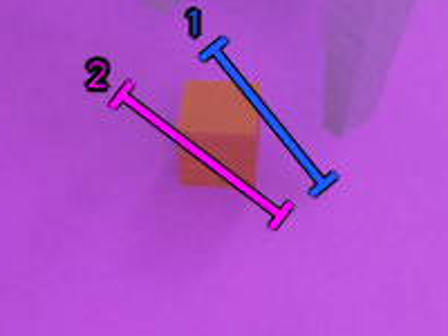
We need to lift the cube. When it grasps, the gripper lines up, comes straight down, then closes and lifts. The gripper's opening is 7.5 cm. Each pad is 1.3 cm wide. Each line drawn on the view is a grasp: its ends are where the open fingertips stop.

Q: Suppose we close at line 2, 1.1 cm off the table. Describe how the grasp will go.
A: It slips out as the fingers close.
